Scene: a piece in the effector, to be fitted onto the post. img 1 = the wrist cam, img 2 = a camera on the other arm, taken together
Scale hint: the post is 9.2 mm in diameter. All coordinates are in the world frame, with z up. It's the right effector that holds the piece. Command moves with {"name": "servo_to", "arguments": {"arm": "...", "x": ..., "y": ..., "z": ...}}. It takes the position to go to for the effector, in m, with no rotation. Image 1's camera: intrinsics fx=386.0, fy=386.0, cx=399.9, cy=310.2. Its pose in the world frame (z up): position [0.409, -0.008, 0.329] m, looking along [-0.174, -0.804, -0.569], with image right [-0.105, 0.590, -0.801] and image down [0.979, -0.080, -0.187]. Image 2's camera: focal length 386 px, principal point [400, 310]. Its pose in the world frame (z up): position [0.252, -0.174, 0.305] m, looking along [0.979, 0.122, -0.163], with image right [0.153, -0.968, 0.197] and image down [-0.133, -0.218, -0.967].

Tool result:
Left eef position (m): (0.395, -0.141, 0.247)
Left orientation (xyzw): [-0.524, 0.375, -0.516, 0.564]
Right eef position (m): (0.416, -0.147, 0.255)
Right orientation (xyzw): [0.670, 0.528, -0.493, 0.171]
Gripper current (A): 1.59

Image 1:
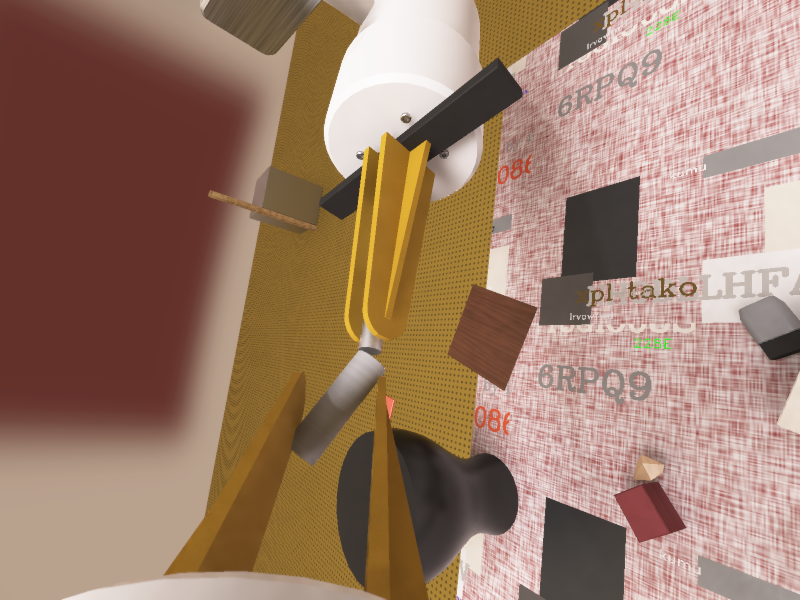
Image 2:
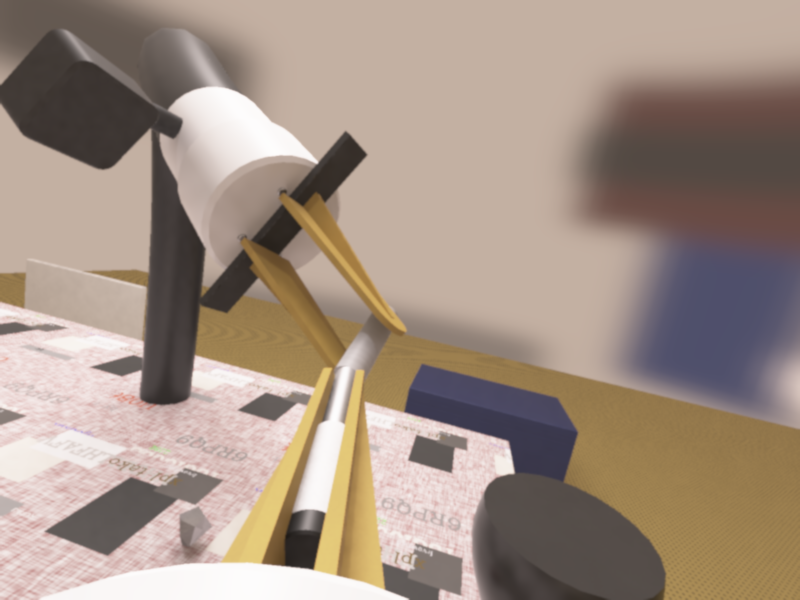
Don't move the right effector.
{"name": "servo_to", "arguments": {"arm": "right", "x": 0.416, "y": -0.147, "z": 0.255}}
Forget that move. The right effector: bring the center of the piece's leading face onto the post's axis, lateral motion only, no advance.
{"name": "servo_to", "arguments": {"arm": "right", "x": 0.416, "y": -0.146, "z": 0.257}}
